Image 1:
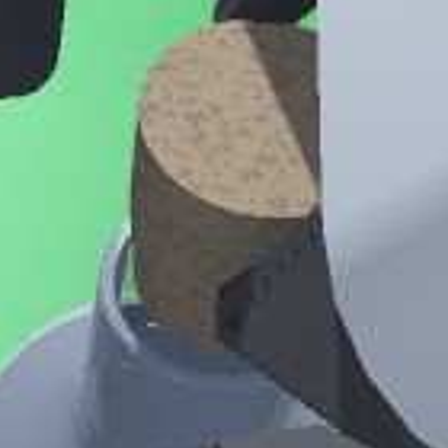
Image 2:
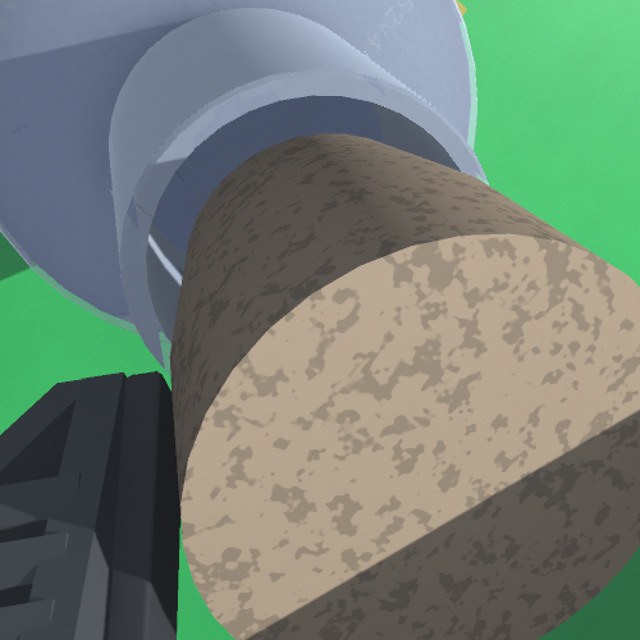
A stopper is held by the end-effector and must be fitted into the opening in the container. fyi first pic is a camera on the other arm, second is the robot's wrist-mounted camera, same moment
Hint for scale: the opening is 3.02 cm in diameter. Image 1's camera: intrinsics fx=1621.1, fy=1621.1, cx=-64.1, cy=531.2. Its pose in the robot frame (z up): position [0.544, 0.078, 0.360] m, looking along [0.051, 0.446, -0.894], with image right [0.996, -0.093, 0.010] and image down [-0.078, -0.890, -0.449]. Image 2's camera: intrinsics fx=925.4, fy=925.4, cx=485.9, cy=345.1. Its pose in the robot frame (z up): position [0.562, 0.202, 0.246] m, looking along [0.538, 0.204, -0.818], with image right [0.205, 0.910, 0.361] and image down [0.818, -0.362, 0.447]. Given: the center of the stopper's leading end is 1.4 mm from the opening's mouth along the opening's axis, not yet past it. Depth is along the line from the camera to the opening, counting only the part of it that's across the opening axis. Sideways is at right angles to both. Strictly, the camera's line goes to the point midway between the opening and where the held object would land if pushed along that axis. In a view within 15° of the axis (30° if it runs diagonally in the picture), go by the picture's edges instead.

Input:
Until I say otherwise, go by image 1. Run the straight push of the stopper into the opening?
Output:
Yes. It's lined up and straight, so guide it straight in.
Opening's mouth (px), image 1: (218, 285)
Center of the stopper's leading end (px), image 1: (220, 278)
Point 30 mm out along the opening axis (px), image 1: (258, 146)
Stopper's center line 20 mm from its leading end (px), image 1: (245, 188)
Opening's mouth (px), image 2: (323, 263)
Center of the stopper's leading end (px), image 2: (328, 269)
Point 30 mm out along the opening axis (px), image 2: (425, 439)
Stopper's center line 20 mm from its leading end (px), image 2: (392, 374)
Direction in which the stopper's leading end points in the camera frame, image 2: [-0.37, -0.44, 0.82]
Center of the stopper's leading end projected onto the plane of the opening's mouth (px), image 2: (324, 263)
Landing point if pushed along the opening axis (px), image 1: (218, 284)
